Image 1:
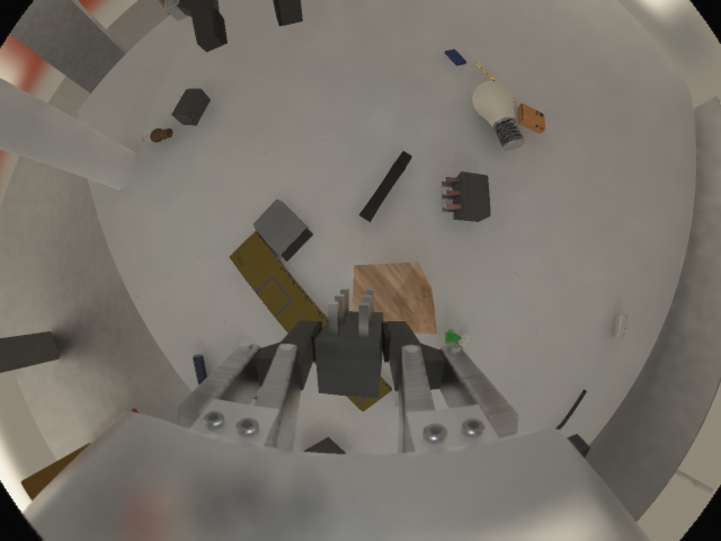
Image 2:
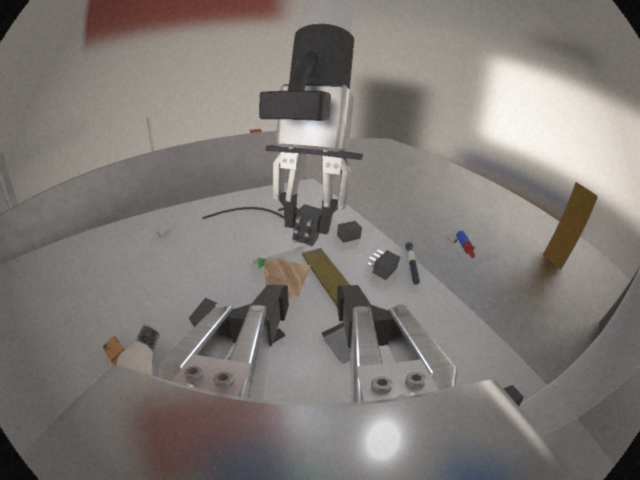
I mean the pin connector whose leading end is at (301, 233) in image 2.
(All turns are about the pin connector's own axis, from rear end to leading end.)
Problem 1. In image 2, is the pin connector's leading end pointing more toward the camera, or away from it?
toward
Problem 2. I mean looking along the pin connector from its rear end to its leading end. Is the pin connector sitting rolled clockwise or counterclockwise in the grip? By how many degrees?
counterclockwise, 6.9°
